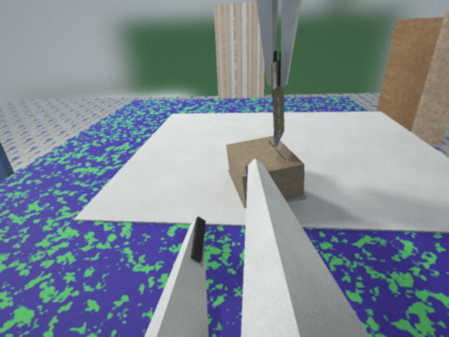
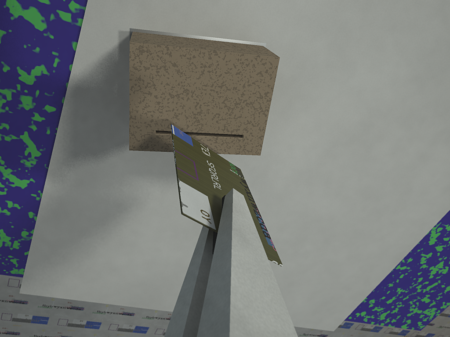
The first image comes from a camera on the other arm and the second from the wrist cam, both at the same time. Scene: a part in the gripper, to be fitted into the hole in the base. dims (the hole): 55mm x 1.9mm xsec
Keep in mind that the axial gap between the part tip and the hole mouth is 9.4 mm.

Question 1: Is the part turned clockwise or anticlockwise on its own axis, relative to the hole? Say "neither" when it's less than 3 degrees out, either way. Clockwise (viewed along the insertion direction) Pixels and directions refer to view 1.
Clockwise

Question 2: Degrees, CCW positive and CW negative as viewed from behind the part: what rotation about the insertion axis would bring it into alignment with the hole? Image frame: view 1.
32°

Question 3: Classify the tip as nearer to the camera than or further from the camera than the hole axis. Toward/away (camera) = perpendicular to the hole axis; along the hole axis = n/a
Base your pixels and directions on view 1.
Further
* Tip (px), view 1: (279, 140)
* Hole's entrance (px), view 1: (277, 149)
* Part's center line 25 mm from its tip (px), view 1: (279, 119)
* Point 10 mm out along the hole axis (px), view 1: (276, 141)
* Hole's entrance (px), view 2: (200, 134)
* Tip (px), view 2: (207, 148)
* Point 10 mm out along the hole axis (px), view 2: (202, 141)
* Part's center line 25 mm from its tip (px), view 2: (213, 168)
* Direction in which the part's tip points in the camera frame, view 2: [-0.18, -0.49, 0.85]
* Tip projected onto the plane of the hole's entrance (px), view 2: (205, 141)
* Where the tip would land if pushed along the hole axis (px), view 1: (279, 147)

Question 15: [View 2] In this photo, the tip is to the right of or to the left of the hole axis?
Right
